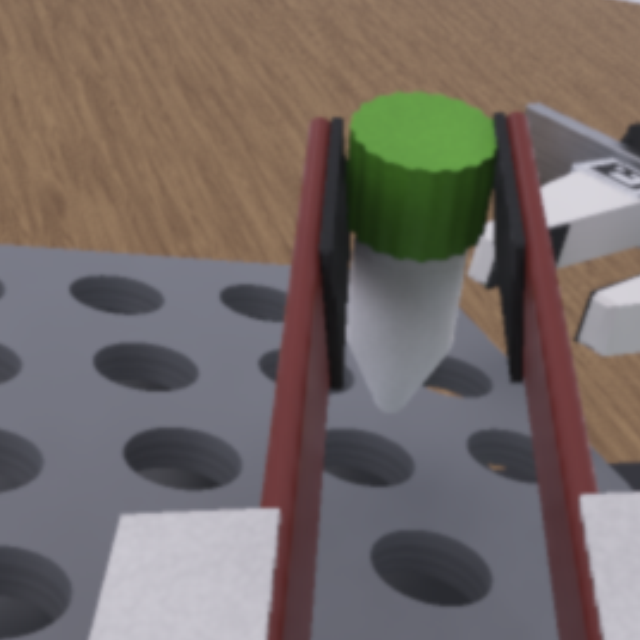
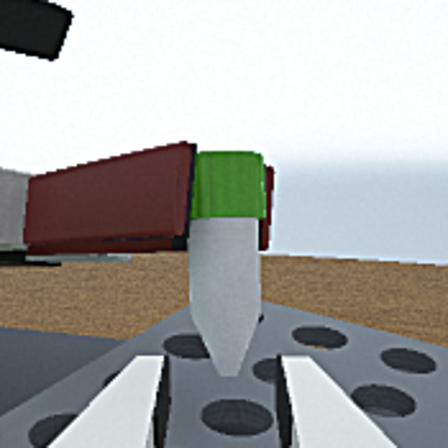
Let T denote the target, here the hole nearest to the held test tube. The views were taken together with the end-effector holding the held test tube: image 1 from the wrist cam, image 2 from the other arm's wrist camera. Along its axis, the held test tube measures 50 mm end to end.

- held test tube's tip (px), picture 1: (389, 404)
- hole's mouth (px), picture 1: (361, 456)
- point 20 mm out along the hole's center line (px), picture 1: (390, 341)
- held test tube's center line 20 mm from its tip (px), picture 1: (403, 303)
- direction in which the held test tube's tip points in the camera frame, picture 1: [-0.13, 0.84, 0.53]
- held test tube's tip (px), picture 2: (228, 375)
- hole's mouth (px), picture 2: (237, 416)
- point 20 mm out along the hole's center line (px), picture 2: (244, 339)
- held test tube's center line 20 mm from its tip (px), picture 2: (225, 288)
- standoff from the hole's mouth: 10.7 mm
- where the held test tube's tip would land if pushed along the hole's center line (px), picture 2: (225, 415)
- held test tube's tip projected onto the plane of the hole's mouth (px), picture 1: (373, 465)
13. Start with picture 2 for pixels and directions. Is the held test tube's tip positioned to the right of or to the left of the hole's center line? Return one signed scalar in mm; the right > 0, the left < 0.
-2.9
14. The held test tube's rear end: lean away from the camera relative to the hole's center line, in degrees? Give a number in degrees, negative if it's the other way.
18
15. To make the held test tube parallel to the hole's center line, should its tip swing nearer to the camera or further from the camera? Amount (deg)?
18 degrees further
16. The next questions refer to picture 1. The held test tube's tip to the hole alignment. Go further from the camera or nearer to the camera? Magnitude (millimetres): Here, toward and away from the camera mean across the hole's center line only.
1.8 mm further
